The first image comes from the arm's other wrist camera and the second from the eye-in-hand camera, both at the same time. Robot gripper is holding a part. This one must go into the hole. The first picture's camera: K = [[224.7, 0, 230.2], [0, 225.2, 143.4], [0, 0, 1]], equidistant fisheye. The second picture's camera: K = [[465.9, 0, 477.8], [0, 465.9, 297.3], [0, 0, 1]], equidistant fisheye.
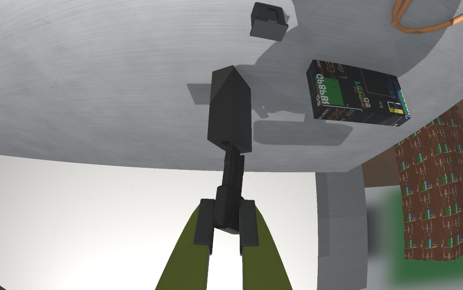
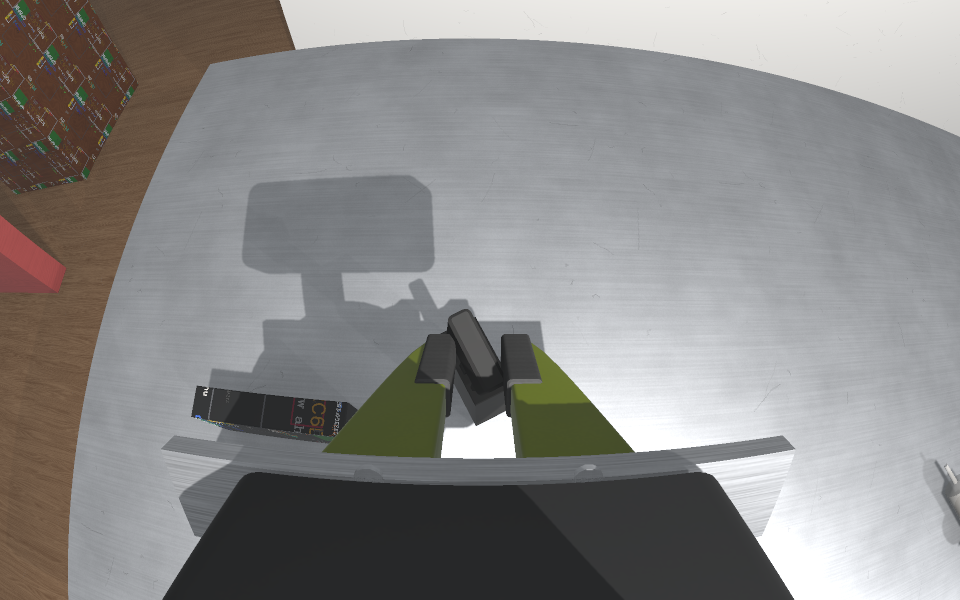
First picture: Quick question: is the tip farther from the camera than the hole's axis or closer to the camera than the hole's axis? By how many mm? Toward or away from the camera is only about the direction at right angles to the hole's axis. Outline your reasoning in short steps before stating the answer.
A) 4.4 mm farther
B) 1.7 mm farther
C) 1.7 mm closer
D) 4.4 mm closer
The first picture: tip at (236, 150), hole at (231, 146)
The second picture: tip at (466, 368), hole at (475, 359)
Let g be the gap along the axis, d the offset away from the first picture's camera, and s the offset to the right in the first picture
s ≈ 3.5 mm
In the first picture it looks 2.3 mm out along the axis: 0.94 g + 0.34 d = 2.3
In the second picture it looks -3.1 mm out along the axis: 0.28 g + 0.96 d + 0.01 s = -3.1
Solving: g = 4.1 mm, d = -4.4 mm
Final answer: D
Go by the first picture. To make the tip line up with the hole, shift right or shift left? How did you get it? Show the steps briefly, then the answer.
Tip at (236, 150), hole at (231, 146)
Gap along the axis ≈ 4.1 mm
Pushed straight in, it lands at (236, 144)
Its miss has a component of 5.3 px right
Scale that way ≈ 1.5 px/mm
Offset = 5.3 / 1.5 = 3.5 mm
Final answer: left
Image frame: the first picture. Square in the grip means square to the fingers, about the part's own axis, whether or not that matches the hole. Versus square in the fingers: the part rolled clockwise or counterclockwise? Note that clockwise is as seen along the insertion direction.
counterclockwise
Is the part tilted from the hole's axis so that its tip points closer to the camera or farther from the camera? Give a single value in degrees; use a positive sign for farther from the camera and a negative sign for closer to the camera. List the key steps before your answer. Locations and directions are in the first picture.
If it were straight, the part would be seen about 71° from end-on
It's seen about 61° from end-on
Its back end leans 71 - 61 = 10° closer to the camera, so its tip points farther from the camera
Final answer: 10
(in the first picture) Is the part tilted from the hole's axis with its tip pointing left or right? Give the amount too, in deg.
5 degrees right
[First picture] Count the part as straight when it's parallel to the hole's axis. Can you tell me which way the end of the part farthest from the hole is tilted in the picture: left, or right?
Left
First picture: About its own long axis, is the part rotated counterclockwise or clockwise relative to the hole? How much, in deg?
1 degree counterclockwise
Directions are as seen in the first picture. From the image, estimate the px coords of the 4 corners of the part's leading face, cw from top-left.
(226, 143), (232, 142), (244, 156), (239, 157)
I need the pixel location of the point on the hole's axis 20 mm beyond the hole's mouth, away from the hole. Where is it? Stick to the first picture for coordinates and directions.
(230, 175)
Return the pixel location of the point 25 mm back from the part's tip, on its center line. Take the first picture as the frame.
(232, 186)
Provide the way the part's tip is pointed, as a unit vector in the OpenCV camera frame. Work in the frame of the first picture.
[0.10, -0.85, 0.51]
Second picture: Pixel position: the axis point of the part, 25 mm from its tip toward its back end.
(470, 360)
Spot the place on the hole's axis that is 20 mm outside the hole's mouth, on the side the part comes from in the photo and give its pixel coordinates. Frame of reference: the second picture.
(475, 343)
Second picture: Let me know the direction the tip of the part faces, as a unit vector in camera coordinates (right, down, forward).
[-0.08, 0.25, 0.97]
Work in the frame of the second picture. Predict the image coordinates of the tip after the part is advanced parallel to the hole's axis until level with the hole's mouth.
(466, 370)
